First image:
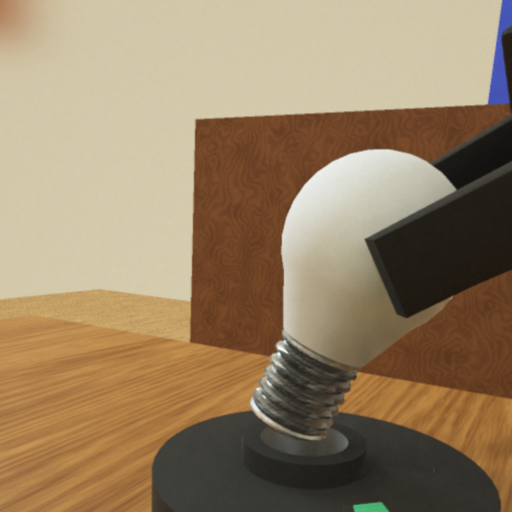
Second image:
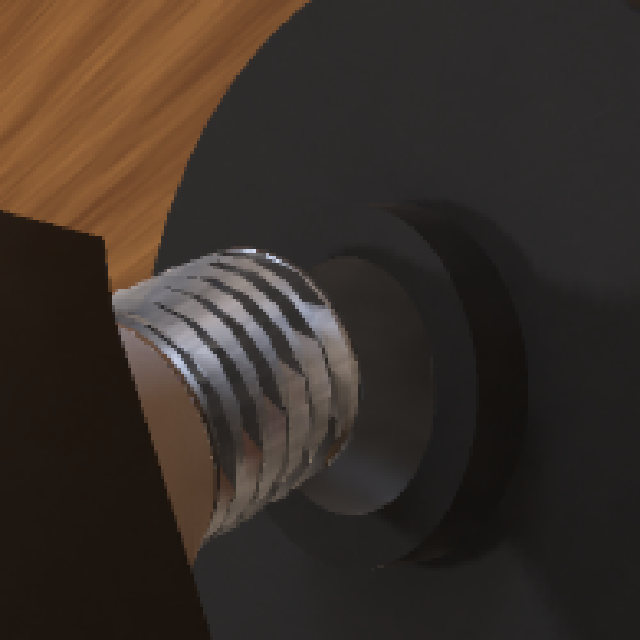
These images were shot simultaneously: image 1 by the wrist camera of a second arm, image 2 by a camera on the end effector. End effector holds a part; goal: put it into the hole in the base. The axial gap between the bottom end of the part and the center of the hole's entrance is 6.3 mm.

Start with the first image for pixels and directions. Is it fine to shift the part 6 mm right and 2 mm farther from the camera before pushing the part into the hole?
No. Swing the part's back end 21.2° left and 2.5° farther from the camera, pivoting on its leading end. Then make that move, and guide it straight in.
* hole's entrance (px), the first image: (304, 437)
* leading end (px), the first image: (286, 419)
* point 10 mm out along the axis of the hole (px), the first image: (306, 407)
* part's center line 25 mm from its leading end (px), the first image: (322, 347)
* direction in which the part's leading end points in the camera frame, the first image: [-0.41, 0.87, 0.28]
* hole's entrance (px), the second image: (344, 386)
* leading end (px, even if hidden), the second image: (264, 361)
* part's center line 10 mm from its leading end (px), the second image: (206, 392)
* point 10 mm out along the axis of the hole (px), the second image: (270, 390)
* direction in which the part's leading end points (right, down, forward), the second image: [0.65, -0.22, 0.72]
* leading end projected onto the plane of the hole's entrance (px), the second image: (310, 359)
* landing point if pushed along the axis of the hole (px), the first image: (285, 438)
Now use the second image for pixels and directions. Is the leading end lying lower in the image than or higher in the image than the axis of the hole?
higher
